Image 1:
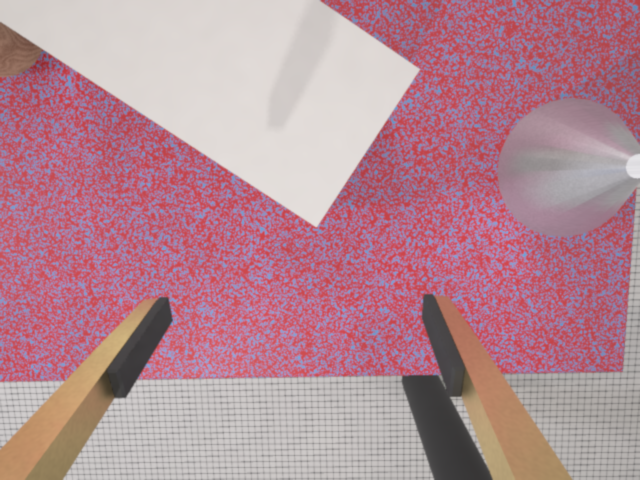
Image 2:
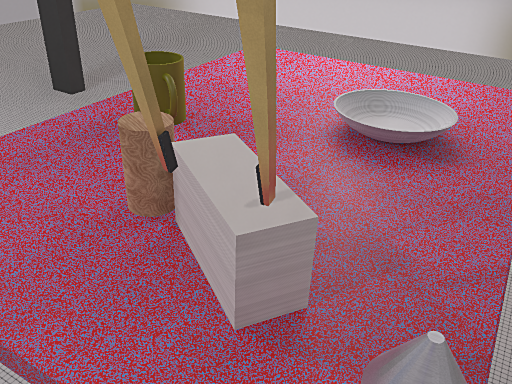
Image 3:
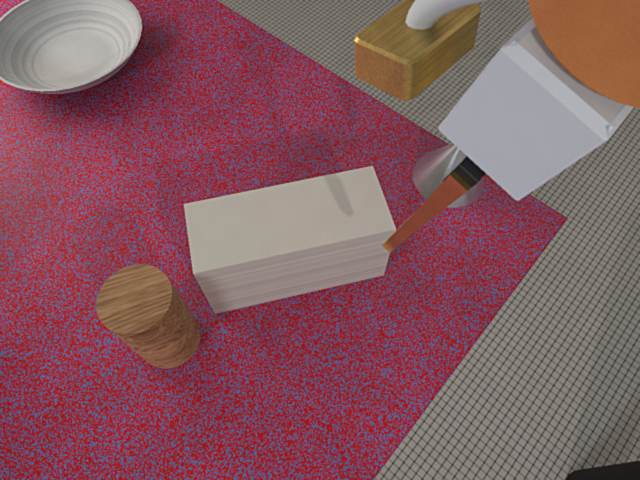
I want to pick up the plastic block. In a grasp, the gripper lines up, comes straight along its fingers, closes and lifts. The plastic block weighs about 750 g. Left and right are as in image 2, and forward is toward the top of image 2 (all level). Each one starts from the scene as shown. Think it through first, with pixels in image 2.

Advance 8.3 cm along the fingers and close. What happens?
Open fingertips: (199, 256) and (274, 288)
Their height above the table: 4.9 cm
Way in: clear.
The fingers overlap it by 3.6 cm from their tips.
They meet a corner or a slope.
That's too steep for friction to hold.
Answer: It slips out as the fingers close.

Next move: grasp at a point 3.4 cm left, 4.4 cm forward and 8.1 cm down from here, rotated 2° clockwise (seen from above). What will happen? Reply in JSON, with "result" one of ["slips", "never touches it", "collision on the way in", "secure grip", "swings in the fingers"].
Open fingertips: (146, 235) and (210, 264)
Their height above the table: 4.8 cm
Way in: clear.
Between the pads: nothing. They close 1.1 cm to the side of it.
Answer: {"result": "never touches it"}
